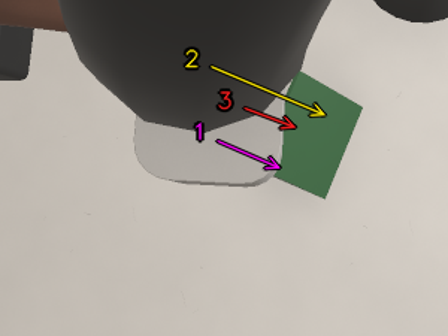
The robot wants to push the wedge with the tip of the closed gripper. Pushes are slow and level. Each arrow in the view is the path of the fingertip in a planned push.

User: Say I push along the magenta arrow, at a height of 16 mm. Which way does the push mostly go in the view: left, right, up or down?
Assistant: right

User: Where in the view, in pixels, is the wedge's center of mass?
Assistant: (301, 132)

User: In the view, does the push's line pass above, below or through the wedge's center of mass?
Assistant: Below it

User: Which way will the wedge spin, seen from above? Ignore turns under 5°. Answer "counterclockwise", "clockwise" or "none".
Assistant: counterclockwise
